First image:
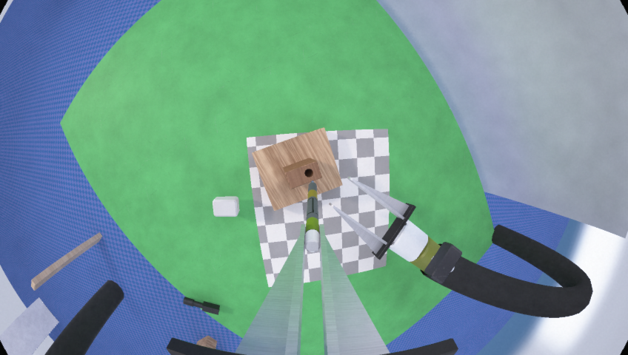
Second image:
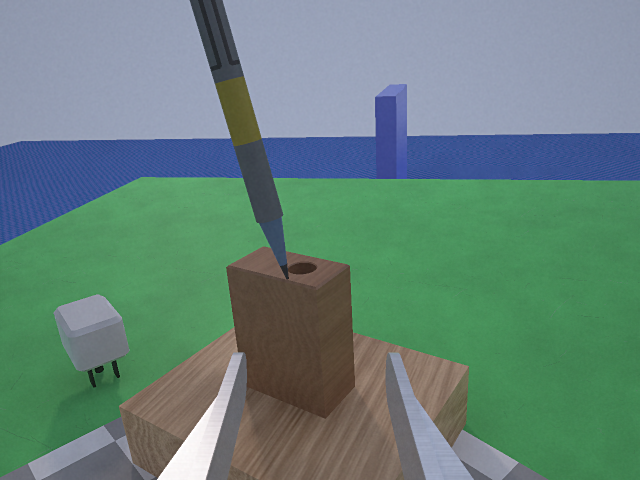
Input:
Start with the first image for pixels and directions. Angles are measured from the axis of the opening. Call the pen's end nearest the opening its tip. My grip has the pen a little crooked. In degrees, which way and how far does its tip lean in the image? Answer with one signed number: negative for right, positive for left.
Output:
-10°
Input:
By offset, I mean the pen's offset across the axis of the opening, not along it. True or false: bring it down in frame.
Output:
False
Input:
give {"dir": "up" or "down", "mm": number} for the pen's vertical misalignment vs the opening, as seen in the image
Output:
{"dir": "down", "mm": 9.7}
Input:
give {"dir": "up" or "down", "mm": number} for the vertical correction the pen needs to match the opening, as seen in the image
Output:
{"dir": "up", "mm": 9.7}
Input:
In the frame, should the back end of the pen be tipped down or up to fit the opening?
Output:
up
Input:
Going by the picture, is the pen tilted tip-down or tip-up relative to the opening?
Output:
tip-up
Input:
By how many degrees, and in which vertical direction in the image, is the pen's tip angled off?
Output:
6° up
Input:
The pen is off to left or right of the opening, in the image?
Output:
Right
